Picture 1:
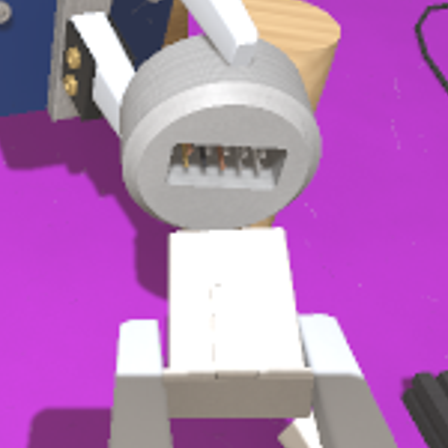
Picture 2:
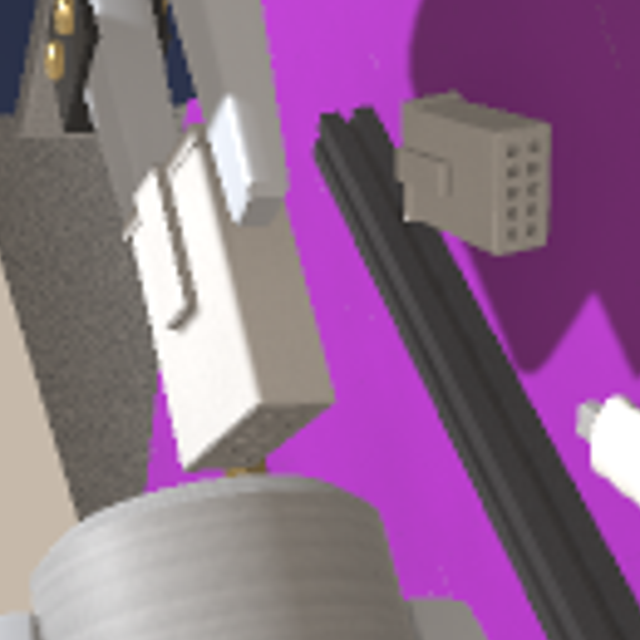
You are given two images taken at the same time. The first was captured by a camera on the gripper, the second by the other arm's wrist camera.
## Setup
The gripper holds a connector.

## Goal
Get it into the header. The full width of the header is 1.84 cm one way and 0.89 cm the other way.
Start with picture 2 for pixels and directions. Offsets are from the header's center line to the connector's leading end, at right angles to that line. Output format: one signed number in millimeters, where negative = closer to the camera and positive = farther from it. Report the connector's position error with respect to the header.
3.2
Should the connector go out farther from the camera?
No
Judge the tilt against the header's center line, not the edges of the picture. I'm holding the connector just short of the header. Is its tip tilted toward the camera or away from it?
Away from the camera.
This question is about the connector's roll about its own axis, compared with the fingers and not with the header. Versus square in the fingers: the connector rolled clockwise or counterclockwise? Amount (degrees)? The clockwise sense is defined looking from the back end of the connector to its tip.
Counterclockwise, 7°
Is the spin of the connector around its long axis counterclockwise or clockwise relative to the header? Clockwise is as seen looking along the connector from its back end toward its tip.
Counterclockwise
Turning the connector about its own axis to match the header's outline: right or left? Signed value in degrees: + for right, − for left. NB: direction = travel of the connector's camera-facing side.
-12
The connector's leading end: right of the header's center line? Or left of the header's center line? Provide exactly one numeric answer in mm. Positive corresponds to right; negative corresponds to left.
8.5
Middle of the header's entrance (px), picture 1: (225, 167)
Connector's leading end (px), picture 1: (226, 247)
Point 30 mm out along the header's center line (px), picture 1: (253, 314)
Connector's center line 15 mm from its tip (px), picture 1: (231, 318)
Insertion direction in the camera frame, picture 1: [0.02, -0.73, 0.68]
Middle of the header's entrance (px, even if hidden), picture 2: (184, 537)
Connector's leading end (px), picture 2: (255, 439)
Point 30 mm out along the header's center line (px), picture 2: (128, 262)
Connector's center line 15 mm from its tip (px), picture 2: (223, 300)
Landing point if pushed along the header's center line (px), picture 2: (276, 529)
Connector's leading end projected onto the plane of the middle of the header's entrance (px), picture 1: (219, 207)
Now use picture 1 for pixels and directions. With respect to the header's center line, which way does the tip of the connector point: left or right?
Right
